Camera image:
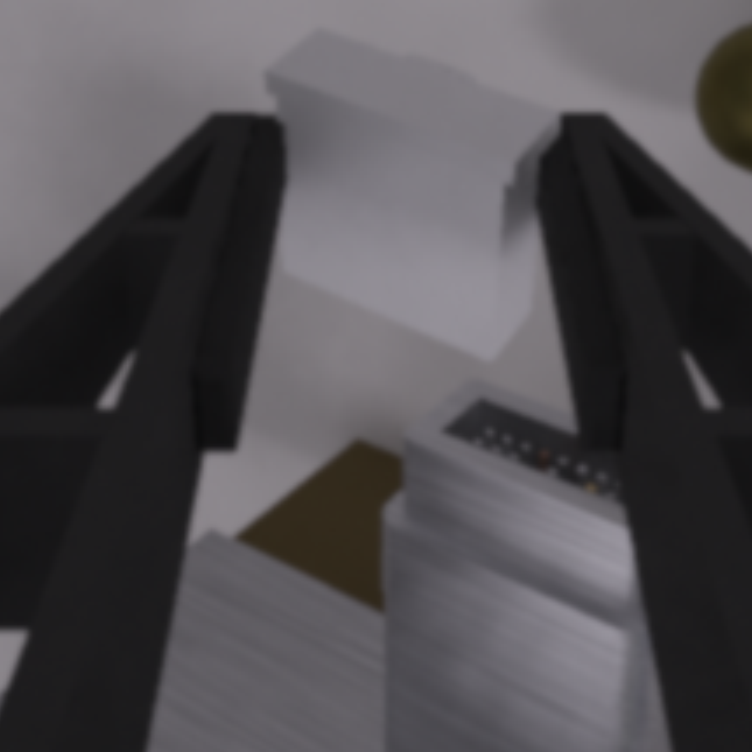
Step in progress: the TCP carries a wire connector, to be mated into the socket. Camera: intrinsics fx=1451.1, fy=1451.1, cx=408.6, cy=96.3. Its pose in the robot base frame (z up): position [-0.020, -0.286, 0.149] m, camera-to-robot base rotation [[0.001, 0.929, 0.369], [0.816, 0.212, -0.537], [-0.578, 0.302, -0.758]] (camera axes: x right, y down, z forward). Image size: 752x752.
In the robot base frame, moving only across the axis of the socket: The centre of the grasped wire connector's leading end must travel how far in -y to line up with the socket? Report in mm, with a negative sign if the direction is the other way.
-4.4
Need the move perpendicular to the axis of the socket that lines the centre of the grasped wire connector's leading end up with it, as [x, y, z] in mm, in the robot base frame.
[0.0, 4.4, -16.5]
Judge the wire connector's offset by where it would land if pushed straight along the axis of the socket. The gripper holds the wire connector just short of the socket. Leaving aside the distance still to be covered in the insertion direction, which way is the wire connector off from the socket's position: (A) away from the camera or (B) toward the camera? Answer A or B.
B
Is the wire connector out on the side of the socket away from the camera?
No
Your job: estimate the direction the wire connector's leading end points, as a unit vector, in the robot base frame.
[0.97, -0.15, -0.18]
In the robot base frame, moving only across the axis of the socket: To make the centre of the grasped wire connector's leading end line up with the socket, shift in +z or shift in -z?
-z
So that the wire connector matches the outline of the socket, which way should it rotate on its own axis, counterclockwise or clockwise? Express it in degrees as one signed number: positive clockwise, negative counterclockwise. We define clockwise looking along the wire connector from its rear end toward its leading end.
4.3
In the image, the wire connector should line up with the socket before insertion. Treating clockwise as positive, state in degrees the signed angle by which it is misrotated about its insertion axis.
-4.3°
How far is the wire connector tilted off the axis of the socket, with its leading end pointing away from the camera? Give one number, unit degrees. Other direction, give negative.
13.3
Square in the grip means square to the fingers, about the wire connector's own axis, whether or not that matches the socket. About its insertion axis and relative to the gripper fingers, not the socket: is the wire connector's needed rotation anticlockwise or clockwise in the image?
anticlockwise
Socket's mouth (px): [548, 449]
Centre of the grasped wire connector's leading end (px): [405, 293]
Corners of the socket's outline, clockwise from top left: [439, 431], [479, 397], [661, 467], [625, 507]
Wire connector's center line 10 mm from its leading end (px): [407, 195]
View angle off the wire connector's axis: 47.2 deg
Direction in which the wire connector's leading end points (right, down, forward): [-0.02, 0.82, 0.57]
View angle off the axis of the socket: 54.9 deg
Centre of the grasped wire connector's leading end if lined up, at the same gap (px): [557, 231]
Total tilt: 13.5 deg
